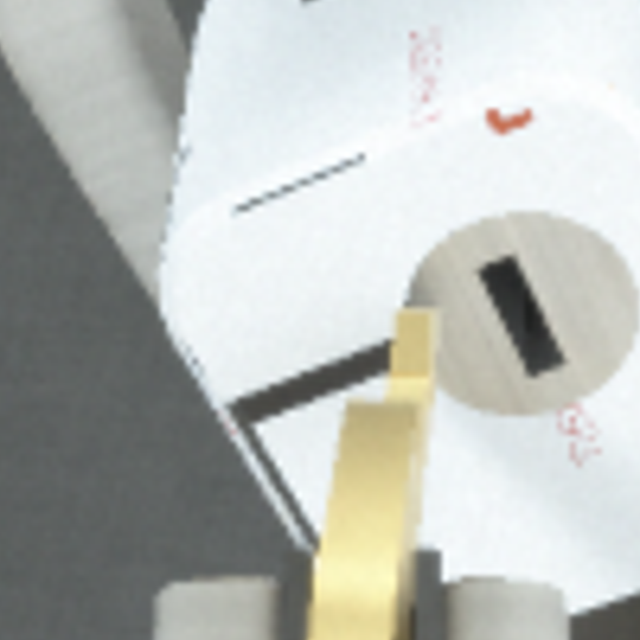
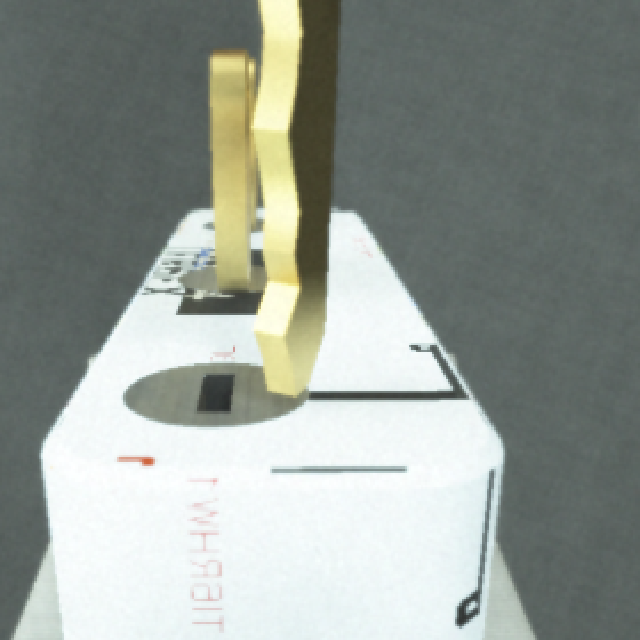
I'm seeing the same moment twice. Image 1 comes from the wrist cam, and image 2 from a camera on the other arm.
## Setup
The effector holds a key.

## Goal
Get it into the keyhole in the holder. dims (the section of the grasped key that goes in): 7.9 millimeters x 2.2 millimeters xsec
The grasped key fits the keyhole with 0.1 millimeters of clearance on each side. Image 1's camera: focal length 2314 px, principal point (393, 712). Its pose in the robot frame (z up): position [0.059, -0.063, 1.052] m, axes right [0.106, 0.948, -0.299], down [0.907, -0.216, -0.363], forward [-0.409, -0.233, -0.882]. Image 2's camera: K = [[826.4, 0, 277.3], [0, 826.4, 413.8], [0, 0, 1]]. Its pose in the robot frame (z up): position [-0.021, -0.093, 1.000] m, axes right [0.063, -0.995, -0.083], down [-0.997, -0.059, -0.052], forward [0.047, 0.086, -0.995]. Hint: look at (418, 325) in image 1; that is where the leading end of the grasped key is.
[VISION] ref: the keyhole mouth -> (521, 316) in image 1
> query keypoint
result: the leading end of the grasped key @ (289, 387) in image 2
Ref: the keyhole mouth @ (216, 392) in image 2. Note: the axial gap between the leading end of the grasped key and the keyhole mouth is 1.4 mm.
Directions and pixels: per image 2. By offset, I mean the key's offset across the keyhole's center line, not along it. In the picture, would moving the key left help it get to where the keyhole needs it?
Yes
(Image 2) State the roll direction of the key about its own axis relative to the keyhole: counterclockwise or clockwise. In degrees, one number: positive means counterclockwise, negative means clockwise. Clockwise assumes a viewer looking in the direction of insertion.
-25
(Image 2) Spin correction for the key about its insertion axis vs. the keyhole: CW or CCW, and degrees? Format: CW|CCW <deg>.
CCW 25
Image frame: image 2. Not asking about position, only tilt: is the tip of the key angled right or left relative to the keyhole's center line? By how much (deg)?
1 degree left
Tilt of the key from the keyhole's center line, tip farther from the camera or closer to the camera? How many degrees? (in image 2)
6 degrees farther
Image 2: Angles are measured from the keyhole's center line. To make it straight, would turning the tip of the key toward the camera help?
Yes
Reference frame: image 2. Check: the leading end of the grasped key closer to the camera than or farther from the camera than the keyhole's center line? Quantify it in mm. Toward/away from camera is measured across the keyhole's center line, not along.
3 mm closer
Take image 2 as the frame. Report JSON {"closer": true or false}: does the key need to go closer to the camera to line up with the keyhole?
{"closer": false}
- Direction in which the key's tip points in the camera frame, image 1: [0.07, -0.59, 0.80]
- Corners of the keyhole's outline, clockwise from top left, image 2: (204, 374), (235, 374), (230, 413), (195, 413)
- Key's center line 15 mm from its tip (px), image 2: (294, 172)
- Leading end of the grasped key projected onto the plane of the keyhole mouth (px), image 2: (289, 405)
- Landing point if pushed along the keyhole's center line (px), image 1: (418, 312)
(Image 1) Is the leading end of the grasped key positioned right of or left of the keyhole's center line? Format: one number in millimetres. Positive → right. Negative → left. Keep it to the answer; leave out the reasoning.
-6
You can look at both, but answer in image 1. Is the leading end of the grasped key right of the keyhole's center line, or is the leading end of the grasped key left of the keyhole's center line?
Left
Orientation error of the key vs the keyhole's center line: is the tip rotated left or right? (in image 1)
Right
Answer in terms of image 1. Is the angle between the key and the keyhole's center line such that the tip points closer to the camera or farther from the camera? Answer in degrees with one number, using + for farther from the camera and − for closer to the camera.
5
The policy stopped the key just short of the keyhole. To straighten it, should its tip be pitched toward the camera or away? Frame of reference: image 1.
Its tip should be pitched toward the camera.
